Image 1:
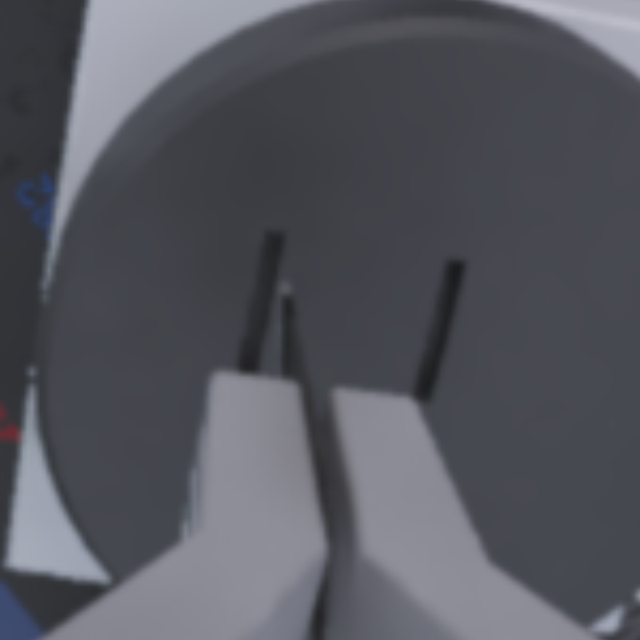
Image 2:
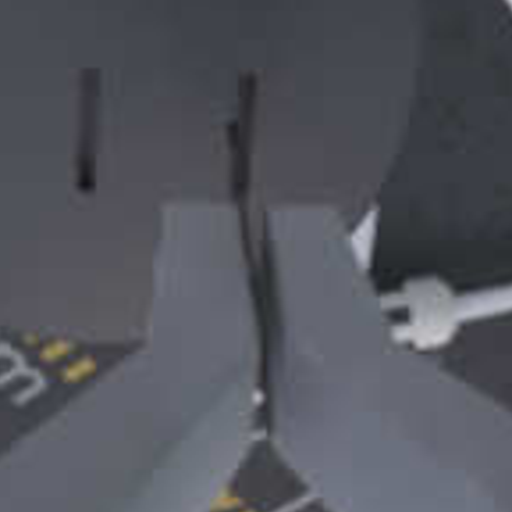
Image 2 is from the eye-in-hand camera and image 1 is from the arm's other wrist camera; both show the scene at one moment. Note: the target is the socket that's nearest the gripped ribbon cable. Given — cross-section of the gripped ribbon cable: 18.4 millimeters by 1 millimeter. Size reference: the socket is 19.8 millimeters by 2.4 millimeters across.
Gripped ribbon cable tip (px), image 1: (281, 357)
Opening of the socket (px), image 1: (260, 308)
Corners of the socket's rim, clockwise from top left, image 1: (266, 232), (285, 235), (254, 380), (236, 378)
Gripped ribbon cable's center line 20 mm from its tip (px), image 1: (297, 435)
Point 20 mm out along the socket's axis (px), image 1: (270, 381)
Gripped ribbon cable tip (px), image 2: (235, 167)
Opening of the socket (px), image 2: (243, 138)
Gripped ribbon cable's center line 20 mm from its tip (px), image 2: (245, 247)
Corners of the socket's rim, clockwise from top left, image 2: (240, 76), (256, 76), (245, 197), (230, 197)
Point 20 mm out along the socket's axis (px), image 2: (254, 205)
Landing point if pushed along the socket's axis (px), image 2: (229, 132)
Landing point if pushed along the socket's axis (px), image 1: (275, 318)
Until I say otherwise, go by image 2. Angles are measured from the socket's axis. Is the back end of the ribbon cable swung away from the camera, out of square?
Yes
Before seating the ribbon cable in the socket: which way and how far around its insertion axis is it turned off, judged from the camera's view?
counterclockwise 9.1°
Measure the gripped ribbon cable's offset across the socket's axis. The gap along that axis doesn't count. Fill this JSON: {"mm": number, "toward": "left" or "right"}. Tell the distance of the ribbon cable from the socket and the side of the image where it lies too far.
{"mm": 1.8, "toward": "left"}
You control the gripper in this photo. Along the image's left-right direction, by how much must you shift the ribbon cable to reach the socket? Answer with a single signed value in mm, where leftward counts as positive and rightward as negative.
-1.8 mm
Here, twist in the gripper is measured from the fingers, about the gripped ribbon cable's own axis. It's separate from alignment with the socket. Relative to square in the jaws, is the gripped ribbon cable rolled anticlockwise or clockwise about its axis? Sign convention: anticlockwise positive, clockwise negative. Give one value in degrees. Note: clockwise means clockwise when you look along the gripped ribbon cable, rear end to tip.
+9.1
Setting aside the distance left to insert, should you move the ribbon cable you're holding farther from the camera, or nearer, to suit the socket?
Farther
